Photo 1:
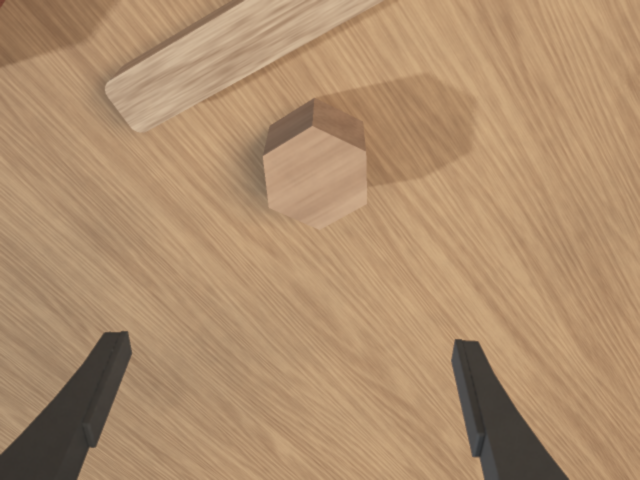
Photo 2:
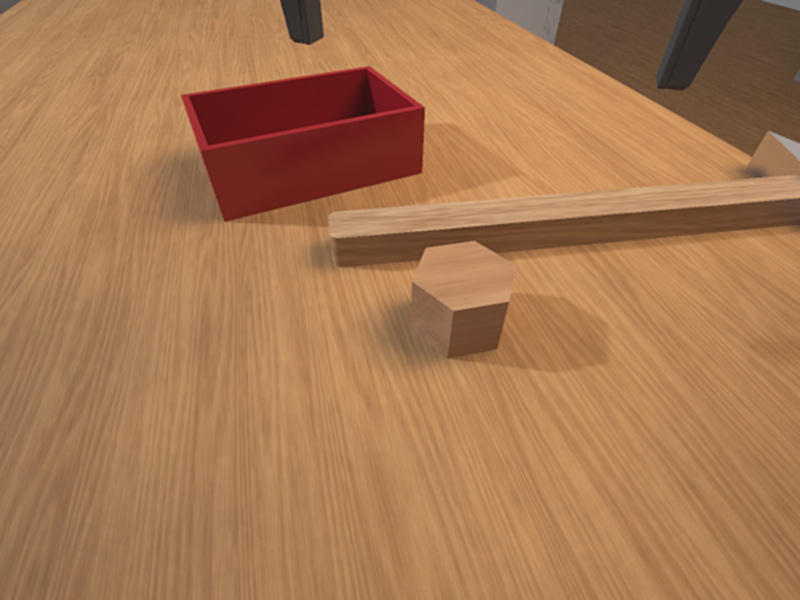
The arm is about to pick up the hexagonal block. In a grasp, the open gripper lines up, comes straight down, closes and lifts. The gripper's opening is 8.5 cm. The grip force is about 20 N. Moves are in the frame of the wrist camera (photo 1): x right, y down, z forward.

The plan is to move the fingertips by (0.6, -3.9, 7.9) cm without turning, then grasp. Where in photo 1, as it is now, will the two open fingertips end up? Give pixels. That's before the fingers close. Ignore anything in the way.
(208, 209) and (426, 213)

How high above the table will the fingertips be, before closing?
1.5 cm

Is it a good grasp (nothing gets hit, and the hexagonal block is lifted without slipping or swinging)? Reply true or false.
false
